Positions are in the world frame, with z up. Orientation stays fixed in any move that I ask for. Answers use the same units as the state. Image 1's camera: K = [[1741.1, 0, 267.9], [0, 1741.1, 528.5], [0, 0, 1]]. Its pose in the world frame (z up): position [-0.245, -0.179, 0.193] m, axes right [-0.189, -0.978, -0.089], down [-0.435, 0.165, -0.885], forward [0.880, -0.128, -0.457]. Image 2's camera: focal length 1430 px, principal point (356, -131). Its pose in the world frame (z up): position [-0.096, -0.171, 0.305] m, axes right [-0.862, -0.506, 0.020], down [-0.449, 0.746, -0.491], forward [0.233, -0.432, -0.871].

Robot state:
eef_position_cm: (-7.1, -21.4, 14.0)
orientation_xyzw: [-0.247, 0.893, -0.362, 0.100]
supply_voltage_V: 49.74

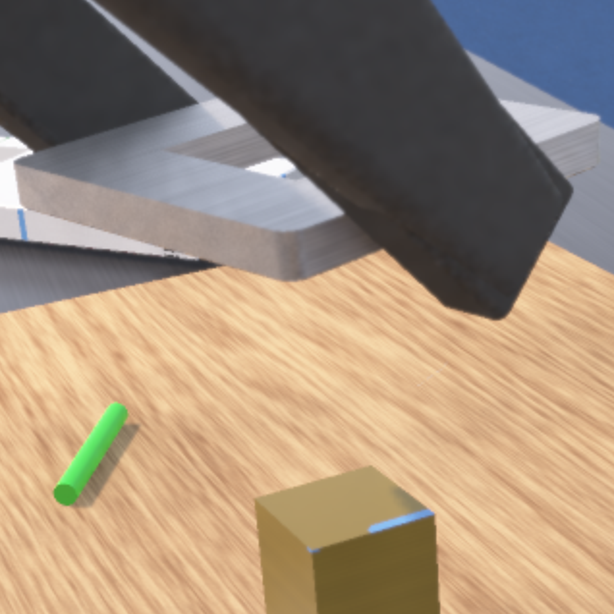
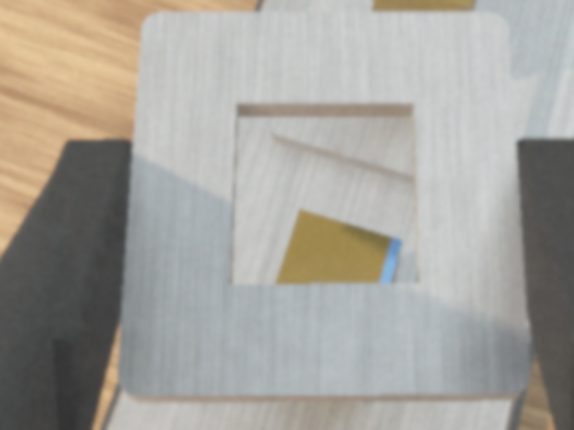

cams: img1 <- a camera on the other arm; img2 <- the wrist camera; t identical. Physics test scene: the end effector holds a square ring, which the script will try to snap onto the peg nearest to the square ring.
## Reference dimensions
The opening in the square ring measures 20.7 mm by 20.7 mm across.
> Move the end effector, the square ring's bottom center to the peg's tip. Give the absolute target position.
(-7.2, -21.5, 10.3)

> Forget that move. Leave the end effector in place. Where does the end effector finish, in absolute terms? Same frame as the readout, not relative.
(-7.1, -21.4, 14.0)
